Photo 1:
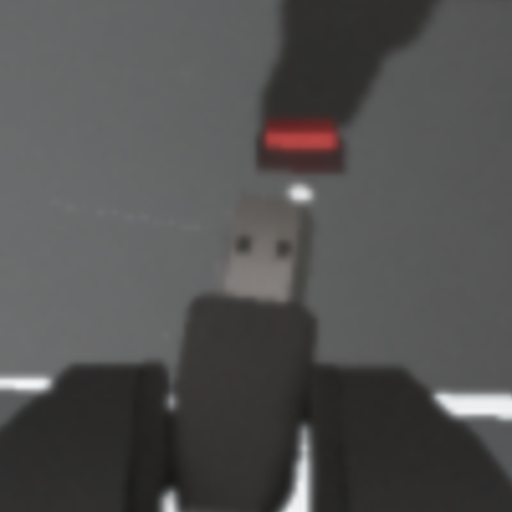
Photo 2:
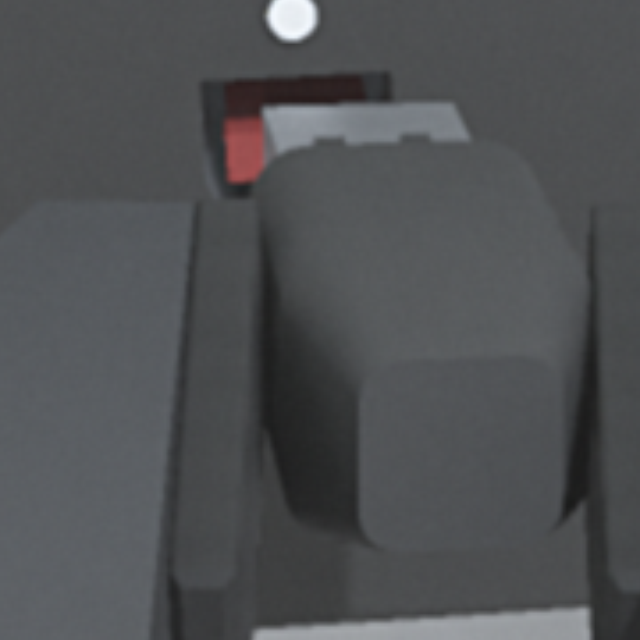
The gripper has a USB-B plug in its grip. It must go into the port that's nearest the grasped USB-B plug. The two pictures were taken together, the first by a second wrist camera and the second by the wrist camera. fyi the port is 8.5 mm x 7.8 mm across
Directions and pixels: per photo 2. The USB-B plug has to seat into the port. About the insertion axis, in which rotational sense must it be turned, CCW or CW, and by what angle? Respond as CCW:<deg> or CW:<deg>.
CCW:2.9
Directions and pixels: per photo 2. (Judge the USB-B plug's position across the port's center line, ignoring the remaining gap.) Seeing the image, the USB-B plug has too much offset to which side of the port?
The right
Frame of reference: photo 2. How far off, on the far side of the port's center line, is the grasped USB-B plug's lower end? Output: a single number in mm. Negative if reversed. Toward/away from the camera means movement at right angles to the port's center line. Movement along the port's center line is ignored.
-1.0
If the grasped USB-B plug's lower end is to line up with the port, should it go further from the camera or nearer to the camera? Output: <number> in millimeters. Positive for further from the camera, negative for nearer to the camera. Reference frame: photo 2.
1.0
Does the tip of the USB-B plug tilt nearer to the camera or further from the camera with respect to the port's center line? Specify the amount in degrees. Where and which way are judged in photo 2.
further, 1.2°
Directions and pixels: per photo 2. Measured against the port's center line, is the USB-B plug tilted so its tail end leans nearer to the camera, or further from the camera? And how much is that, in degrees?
nearer, 1.2°
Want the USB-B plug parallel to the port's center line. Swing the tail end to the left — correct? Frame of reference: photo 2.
yes
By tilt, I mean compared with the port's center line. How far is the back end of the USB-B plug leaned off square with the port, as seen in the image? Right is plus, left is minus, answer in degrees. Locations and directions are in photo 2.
4.1°
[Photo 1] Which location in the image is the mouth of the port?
(300, 147)
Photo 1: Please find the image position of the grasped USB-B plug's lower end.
(271, 218)
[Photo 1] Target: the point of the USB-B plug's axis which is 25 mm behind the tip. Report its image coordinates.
(232, 459)
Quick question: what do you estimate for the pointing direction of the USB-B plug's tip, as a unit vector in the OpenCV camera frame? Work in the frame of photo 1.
[0.12, -0.89, 0.44]
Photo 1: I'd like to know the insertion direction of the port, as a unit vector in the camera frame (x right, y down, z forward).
[0.05, -0.88, 0.47]
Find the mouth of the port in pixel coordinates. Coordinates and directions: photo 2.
(300, 159)
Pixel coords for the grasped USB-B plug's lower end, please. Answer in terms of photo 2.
(357, 186)
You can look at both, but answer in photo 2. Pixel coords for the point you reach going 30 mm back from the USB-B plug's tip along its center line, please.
(454, 436)
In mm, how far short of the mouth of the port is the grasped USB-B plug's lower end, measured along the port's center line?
7.4 mm
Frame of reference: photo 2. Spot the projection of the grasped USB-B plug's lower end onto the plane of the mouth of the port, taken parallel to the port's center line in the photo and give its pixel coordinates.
(350, 132)
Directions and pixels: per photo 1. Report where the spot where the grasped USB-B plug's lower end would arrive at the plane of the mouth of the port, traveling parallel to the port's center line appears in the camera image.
(276, 153)
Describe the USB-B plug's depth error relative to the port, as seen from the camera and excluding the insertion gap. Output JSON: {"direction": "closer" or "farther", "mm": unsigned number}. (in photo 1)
{"direction": "farther", "mm": 1.3}
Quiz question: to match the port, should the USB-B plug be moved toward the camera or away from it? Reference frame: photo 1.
Toward it
